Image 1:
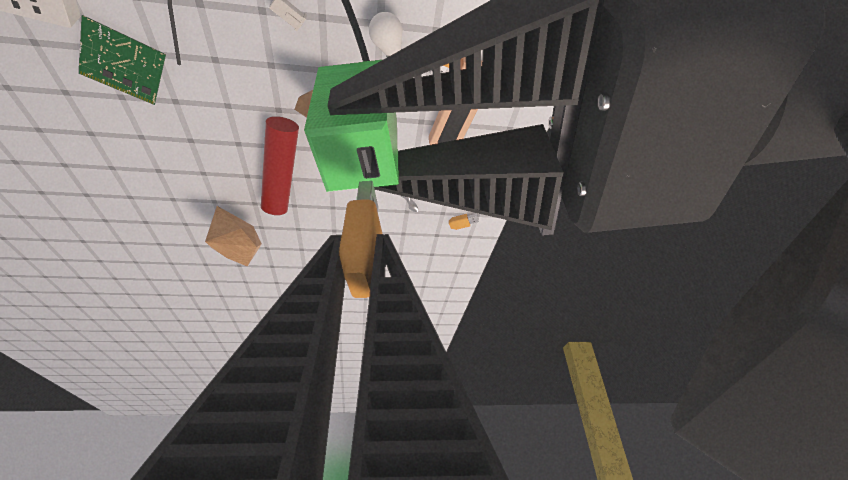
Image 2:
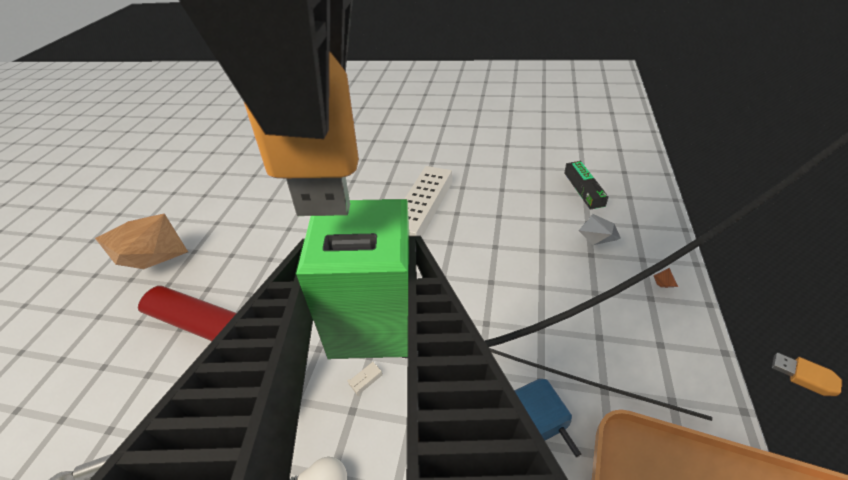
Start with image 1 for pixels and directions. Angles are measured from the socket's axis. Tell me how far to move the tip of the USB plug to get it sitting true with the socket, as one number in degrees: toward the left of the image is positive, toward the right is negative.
3°
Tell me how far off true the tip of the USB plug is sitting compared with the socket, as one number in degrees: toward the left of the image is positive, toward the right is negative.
-3°
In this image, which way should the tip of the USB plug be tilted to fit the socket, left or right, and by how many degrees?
Left, 3 degrees
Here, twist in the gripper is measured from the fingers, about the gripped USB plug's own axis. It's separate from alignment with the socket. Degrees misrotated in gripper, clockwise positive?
-5°
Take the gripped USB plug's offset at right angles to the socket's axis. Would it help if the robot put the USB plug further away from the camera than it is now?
No
